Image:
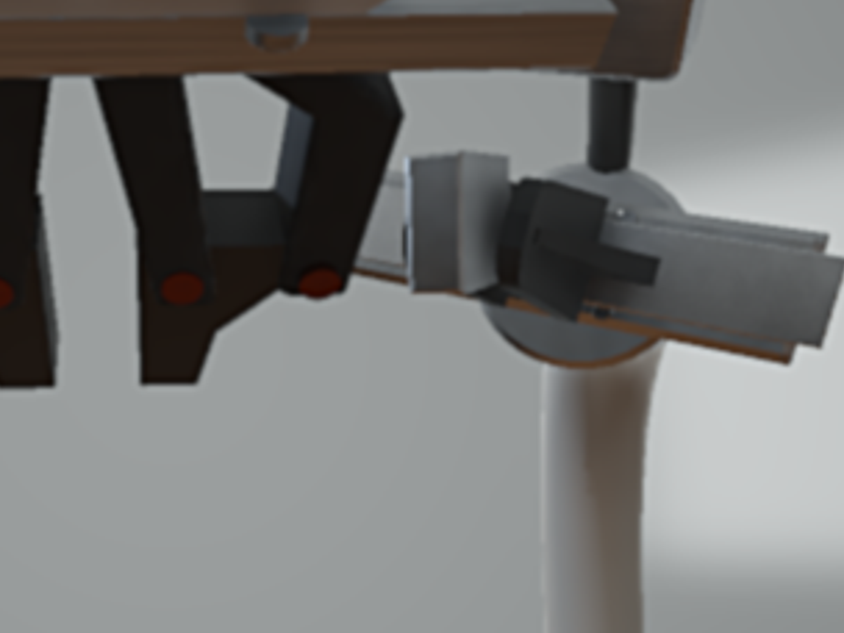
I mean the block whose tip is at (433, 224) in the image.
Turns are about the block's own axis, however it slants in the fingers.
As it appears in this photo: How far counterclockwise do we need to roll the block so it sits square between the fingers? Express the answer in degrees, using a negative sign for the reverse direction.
-13
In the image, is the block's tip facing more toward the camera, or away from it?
toward
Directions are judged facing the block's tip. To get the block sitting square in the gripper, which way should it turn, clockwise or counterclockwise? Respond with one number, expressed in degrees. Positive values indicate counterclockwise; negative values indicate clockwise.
-13
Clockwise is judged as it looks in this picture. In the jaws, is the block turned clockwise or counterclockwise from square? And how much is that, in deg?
13 degrees counterclockwise
